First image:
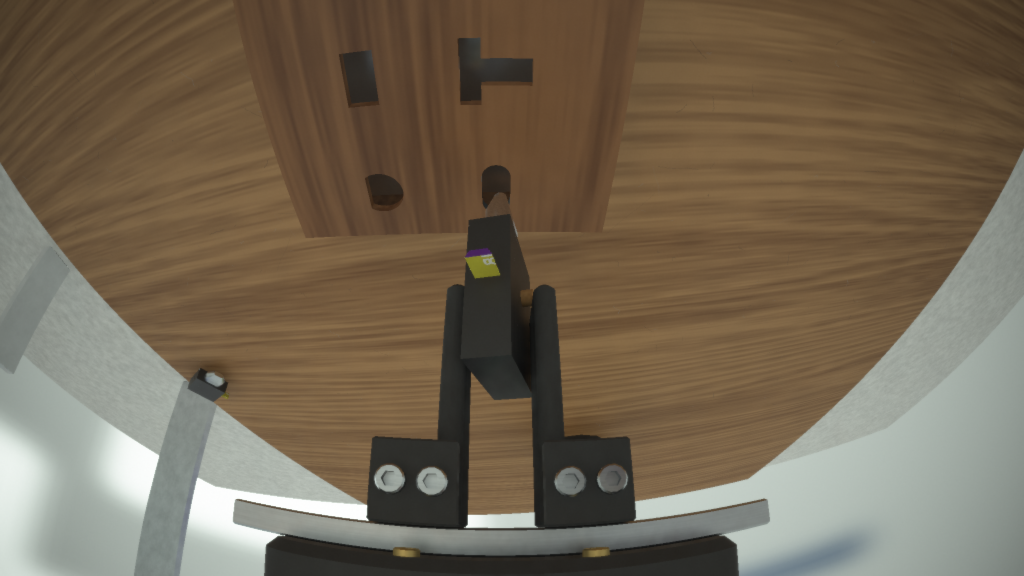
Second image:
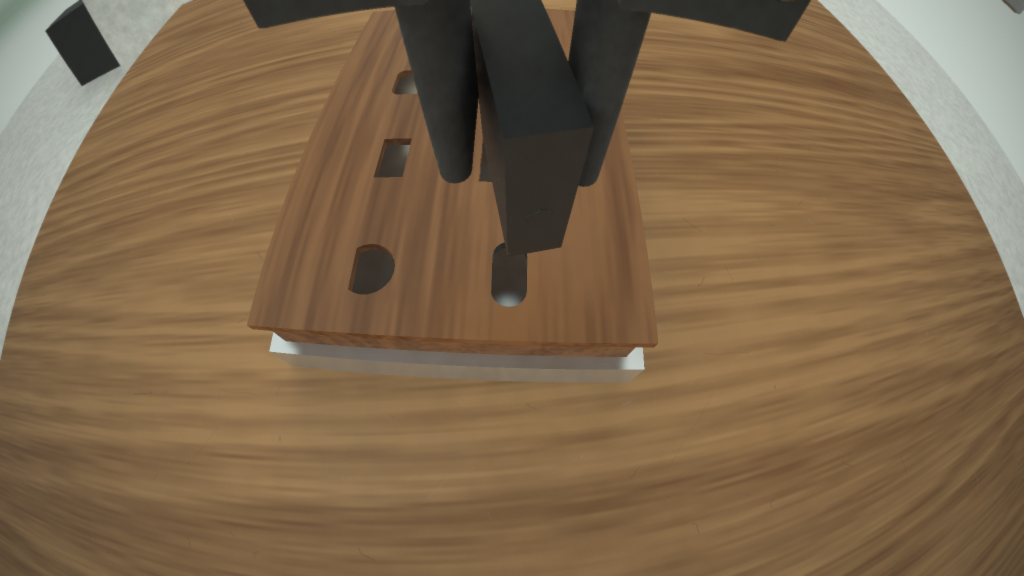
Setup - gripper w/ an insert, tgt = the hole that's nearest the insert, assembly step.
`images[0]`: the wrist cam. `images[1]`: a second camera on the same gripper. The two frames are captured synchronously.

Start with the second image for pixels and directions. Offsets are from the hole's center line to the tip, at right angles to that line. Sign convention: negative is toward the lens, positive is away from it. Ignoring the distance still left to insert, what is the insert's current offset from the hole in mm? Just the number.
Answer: 5.8
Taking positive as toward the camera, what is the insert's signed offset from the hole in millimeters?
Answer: -5.8 mm
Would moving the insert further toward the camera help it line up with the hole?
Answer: Yes
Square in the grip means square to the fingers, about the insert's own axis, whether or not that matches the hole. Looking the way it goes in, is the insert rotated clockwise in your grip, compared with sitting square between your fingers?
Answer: No
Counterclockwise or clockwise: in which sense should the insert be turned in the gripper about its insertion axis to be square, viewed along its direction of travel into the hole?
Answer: Clockwise
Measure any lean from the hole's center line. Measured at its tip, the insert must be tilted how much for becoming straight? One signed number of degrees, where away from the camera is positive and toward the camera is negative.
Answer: -9°
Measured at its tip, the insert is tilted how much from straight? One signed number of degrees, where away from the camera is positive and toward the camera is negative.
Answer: +9°
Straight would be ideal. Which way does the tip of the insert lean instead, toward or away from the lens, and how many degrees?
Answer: Away from the lens, 9°
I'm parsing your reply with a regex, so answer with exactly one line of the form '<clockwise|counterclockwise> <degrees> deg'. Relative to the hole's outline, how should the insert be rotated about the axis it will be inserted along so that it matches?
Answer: clockwise 13 deg
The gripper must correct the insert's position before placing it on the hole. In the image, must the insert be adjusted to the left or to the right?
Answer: To the left
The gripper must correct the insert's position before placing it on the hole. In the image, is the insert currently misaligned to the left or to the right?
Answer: To the right
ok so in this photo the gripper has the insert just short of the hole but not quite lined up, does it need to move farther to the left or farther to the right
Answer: farther to the left
